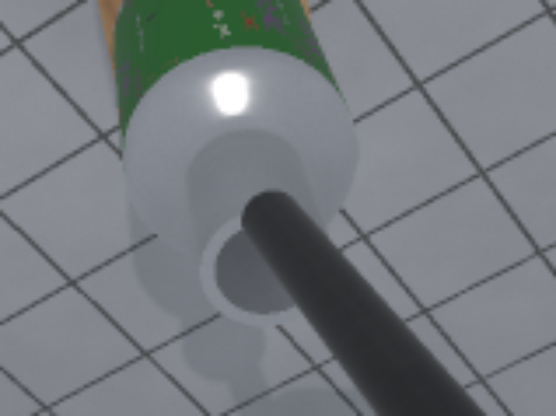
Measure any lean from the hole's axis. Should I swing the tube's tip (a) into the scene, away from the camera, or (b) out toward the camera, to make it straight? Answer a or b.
b
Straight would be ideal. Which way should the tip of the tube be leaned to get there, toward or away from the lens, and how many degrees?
Toward the lens, 8°
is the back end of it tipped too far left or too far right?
right
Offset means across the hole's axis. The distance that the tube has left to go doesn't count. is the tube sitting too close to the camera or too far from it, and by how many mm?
too close to the camera, 14.6 mm
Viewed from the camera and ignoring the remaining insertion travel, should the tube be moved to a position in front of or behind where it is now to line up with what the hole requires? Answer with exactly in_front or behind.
behind
